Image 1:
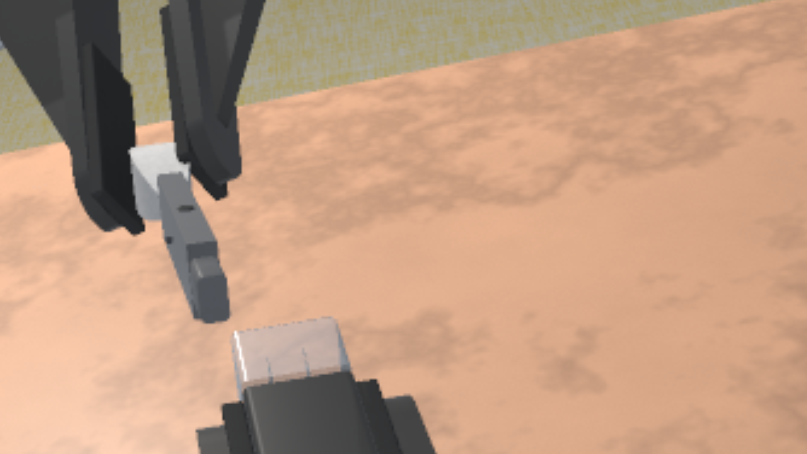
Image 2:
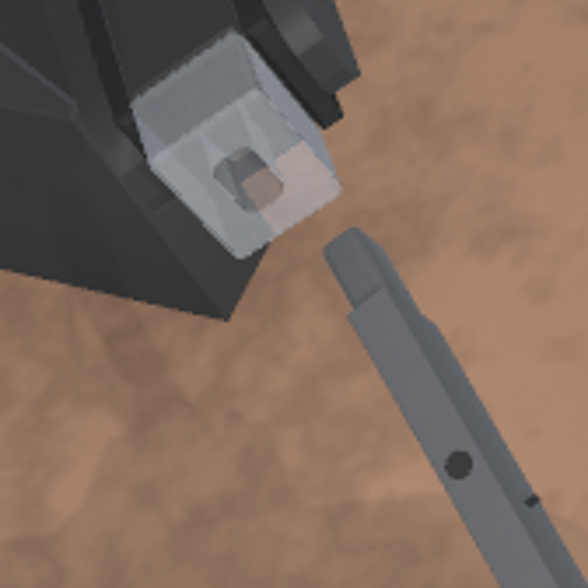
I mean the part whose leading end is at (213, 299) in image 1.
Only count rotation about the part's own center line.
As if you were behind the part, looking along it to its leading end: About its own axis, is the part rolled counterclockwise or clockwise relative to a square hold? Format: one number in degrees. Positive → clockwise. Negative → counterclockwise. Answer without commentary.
-22

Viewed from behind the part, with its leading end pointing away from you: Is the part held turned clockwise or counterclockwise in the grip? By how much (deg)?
22° counterclockwise

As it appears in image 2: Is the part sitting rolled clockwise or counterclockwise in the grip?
Counterclockwise

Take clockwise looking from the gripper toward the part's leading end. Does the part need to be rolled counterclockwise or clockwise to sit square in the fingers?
Clockwise
